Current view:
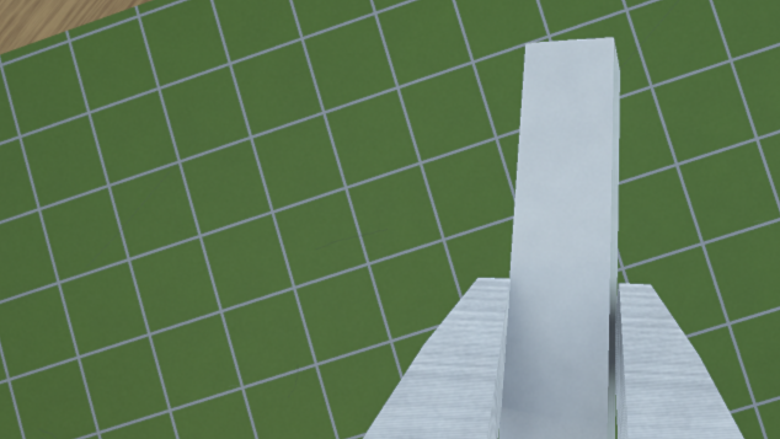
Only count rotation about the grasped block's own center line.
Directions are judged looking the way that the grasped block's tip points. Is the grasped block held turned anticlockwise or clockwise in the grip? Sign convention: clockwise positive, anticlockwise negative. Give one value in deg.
-10

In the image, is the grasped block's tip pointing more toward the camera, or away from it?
away
